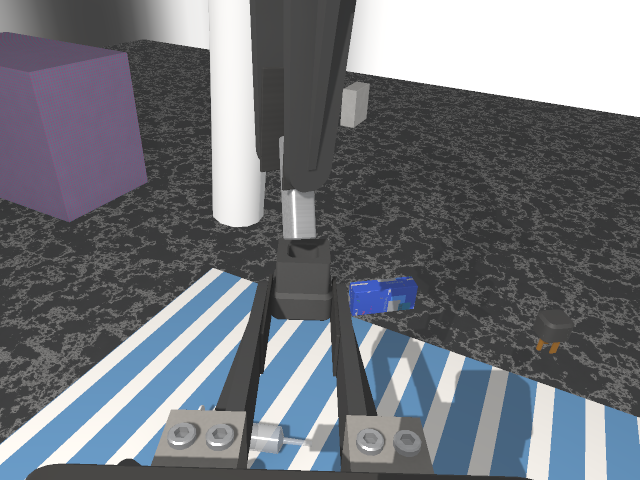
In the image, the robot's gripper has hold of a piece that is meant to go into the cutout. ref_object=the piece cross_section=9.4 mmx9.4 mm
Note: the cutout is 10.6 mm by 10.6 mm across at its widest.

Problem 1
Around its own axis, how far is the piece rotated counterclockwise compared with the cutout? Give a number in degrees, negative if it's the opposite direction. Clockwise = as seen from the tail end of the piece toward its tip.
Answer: 30

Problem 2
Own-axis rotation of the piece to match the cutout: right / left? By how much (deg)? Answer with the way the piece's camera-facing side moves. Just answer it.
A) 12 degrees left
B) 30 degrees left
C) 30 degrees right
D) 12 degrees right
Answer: B

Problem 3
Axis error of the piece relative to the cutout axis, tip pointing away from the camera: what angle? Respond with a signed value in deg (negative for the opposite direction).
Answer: -25

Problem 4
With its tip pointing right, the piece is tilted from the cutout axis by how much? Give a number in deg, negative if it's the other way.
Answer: 5

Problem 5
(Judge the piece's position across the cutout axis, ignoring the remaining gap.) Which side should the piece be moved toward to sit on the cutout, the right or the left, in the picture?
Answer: right

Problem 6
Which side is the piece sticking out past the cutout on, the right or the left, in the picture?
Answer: left

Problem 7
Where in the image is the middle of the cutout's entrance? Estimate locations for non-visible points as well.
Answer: (303, 250)

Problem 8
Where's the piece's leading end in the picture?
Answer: (299, 239)

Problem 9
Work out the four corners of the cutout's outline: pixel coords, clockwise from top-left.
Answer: (289, 242), (318, 243), (318, 257), (288, 256)

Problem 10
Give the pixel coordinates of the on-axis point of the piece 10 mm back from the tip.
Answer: (298, 210)

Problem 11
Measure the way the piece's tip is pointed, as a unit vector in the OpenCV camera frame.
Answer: [0.04, 1.00, 0.03]

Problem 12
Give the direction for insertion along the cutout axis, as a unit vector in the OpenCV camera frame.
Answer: [-0.06, 0.89, 0.45]

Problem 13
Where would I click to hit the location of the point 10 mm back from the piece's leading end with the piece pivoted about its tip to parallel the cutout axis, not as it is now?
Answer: (300, 213)

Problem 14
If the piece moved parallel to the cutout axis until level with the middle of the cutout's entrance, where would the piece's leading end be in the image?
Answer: (299, 251)

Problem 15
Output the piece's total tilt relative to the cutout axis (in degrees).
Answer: 26
